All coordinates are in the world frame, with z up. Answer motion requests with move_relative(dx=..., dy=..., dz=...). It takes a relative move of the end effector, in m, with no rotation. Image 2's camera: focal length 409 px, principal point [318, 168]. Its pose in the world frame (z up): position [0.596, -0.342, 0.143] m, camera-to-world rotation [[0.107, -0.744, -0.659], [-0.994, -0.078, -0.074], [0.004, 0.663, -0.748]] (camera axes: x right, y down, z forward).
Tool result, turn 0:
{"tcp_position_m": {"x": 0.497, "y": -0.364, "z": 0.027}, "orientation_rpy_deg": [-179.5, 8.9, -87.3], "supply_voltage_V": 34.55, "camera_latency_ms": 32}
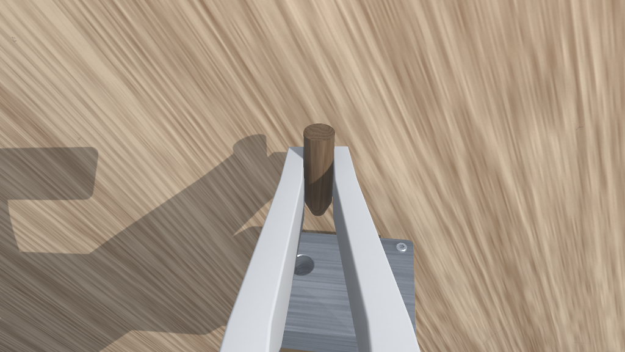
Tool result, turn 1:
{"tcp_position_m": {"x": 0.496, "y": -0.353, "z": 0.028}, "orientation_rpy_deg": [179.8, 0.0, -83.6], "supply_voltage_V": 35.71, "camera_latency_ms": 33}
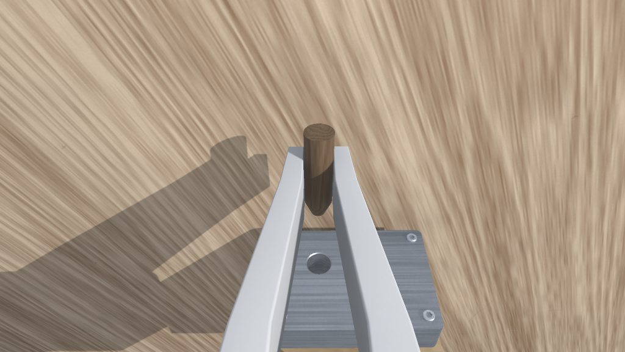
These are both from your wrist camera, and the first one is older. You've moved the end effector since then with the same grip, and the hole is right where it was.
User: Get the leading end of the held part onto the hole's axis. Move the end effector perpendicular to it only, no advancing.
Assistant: move_relative(dx=0.000, dy=0.000, dz=-0.003)
